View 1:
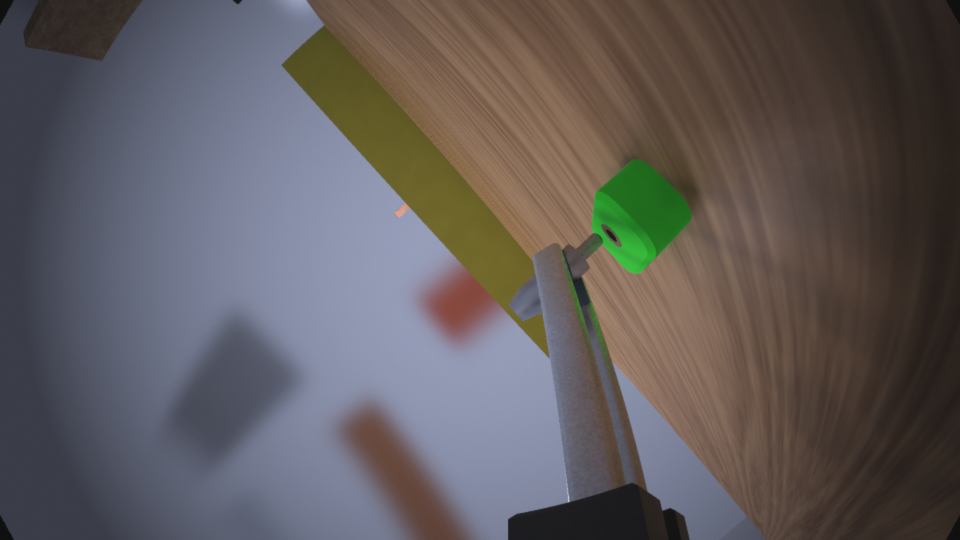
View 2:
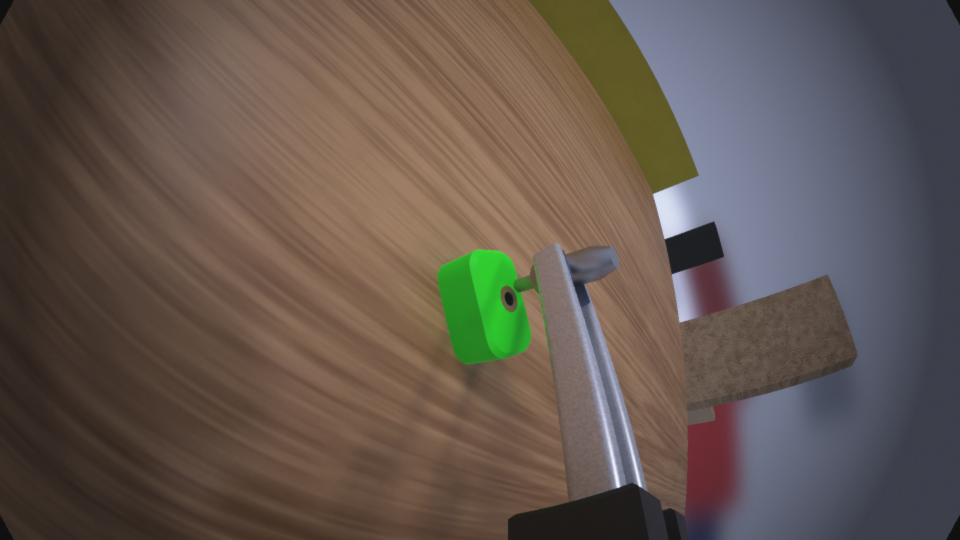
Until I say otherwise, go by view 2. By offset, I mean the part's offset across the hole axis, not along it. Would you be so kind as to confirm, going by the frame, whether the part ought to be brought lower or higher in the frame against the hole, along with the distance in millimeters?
Lower, 3.9 mm
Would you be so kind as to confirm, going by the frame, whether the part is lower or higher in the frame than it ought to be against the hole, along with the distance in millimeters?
Higher, 3.9 mm
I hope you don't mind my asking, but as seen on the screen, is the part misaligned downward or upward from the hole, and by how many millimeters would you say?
Upward, 3.9 mm
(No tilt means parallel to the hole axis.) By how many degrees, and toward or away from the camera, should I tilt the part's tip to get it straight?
2 degrees, toward the camera.
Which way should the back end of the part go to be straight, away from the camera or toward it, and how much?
Away from the camera, 2 degrees.
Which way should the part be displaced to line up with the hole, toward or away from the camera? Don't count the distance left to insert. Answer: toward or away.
toward
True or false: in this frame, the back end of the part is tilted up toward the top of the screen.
False
